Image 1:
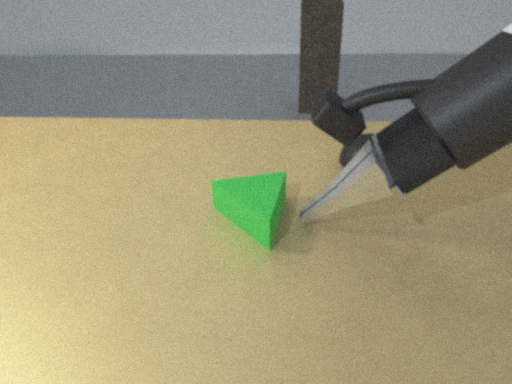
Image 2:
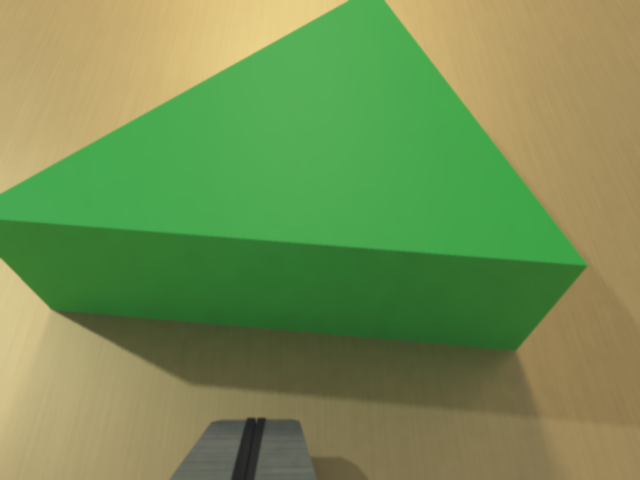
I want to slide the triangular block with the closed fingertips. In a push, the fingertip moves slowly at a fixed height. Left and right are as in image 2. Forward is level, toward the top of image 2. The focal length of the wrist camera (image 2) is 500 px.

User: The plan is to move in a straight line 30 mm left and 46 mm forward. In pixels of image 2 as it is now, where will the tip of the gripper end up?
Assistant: (134, 207)

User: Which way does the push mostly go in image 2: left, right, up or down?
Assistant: up

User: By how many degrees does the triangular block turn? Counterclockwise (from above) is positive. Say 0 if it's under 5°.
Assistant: -29
